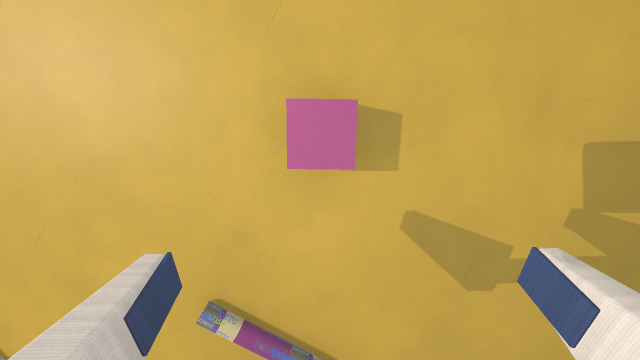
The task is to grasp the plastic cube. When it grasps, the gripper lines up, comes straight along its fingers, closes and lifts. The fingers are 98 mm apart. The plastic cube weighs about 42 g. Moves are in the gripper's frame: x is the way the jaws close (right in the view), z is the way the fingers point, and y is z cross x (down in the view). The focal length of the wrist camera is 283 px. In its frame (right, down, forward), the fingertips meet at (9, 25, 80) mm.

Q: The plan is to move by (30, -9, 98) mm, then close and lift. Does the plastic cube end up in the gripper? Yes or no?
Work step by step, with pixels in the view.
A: Open fingertips: (299, 130) and (469, 128)
Their height above the table: 18 mm
Way in: a finger hits the plastic cube at (297, 153).
Answer: No

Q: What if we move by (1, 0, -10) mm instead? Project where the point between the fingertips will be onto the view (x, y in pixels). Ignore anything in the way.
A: (362, 296)

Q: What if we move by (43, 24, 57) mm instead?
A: (422, 217)
